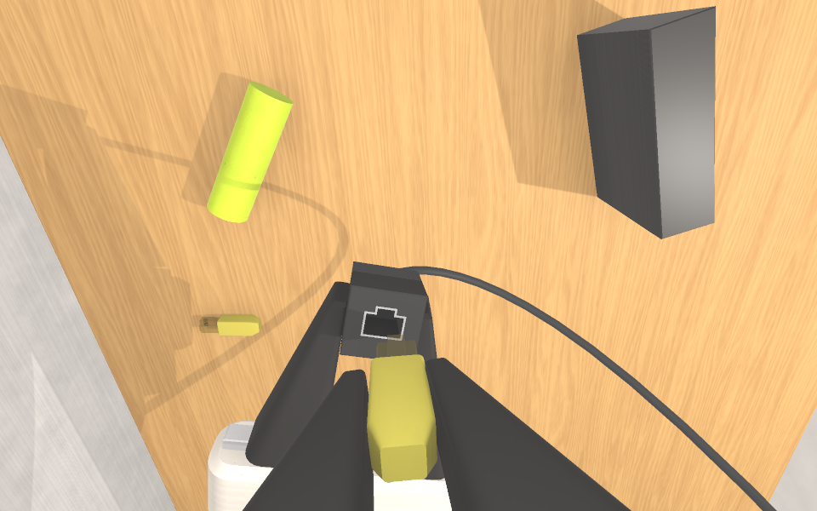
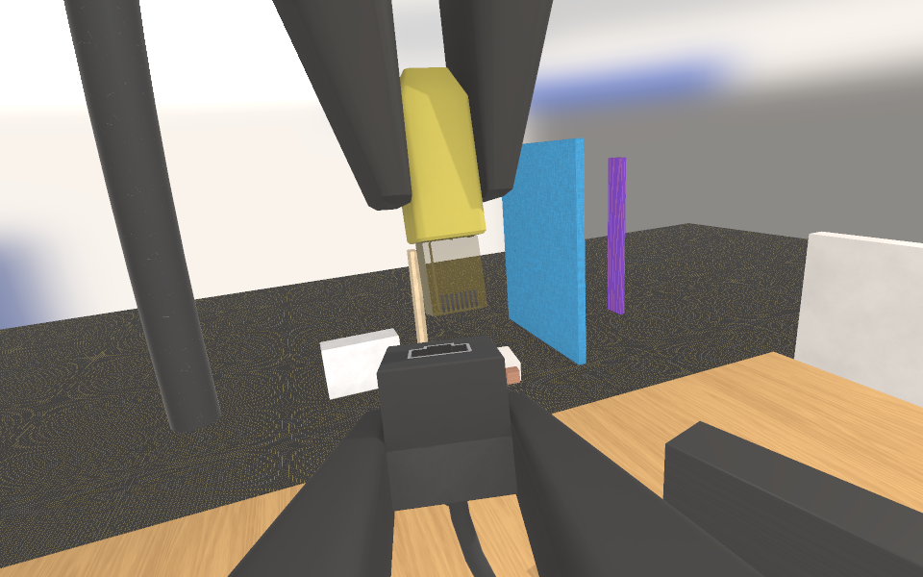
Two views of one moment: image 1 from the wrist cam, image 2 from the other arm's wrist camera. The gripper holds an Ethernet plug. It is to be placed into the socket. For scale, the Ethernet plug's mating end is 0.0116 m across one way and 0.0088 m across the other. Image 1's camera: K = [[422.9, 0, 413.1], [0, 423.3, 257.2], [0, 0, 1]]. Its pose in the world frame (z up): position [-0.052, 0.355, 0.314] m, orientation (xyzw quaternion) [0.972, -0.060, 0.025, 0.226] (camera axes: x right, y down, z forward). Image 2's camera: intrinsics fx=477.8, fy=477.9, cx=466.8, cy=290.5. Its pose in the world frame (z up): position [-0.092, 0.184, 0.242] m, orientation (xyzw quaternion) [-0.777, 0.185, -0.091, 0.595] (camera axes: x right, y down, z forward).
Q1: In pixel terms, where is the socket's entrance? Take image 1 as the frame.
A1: (383, 326)
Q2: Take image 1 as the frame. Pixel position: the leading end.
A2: (396, 350)
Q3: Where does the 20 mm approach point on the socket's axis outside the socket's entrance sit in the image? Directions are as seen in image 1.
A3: (386, 356)
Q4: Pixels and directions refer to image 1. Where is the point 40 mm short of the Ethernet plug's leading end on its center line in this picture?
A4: (402, 437)
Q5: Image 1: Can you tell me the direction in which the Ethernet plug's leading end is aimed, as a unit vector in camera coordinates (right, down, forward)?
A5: [-0.07, -0.25, 0.97]
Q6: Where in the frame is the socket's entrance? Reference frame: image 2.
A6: (439, 350)
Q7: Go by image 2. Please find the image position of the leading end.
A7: (456, 310)
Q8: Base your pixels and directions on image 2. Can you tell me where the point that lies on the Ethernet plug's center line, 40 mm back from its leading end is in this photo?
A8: (428, 115)
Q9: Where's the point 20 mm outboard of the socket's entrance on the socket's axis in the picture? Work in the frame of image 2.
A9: (429, 258)
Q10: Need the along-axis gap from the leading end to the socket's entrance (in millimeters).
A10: 8.8 mm
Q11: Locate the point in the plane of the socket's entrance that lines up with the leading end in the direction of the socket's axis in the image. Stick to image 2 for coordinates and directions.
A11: (460, 351)
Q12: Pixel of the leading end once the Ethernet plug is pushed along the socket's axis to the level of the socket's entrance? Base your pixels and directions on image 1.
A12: (394, 338)
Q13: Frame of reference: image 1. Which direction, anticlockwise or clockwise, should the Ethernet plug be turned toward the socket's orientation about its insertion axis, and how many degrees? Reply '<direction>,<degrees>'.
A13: clockwise,14
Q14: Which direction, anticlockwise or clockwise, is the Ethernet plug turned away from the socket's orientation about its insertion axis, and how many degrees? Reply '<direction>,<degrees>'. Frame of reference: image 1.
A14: anticlockwise,14
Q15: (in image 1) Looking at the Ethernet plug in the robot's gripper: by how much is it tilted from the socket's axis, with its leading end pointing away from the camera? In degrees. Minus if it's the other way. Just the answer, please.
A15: +1
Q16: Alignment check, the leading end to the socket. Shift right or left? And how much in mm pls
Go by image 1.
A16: left, 3.2 mm
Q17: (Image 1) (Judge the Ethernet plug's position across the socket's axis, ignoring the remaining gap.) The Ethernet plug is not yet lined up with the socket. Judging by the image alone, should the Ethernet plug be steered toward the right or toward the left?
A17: Toward the left
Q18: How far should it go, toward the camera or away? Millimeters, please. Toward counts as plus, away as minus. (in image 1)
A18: +4.7 mm
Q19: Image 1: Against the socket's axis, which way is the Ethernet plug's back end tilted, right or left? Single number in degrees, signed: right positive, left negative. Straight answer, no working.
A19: -2
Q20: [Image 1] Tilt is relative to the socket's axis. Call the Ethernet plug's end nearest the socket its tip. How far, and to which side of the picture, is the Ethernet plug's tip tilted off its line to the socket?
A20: 2° to the right
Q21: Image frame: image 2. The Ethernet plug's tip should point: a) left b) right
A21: a
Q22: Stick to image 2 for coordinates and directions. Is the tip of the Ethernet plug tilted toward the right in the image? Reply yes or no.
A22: yes
